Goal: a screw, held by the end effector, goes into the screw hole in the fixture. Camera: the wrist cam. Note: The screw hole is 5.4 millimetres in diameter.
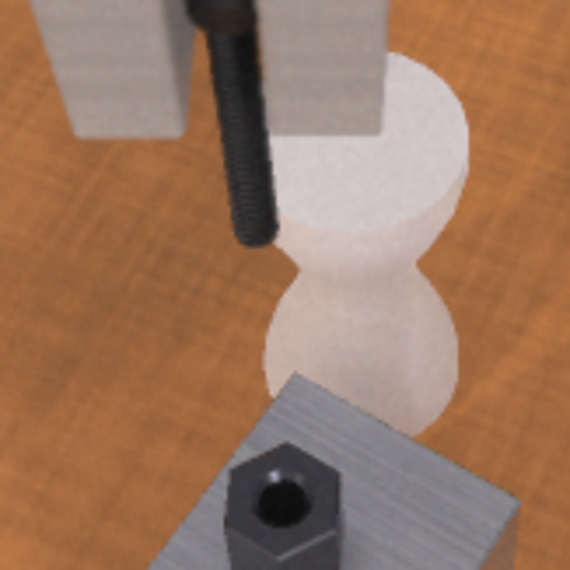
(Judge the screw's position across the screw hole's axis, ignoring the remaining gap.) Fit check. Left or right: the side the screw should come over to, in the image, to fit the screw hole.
Left
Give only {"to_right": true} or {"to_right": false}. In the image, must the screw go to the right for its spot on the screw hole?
{"to_right": false}
